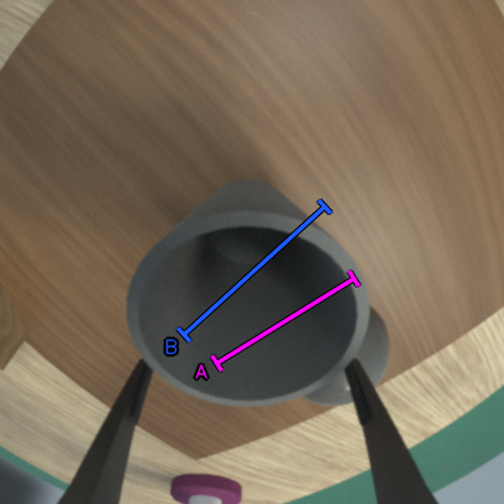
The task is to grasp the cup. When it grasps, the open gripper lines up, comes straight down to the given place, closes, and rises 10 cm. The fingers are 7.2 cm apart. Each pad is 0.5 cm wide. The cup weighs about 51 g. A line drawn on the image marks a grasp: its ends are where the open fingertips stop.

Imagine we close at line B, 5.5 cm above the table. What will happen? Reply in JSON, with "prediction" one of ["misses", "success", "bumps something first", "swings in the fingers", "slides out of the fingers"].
{"prediction": "success"}
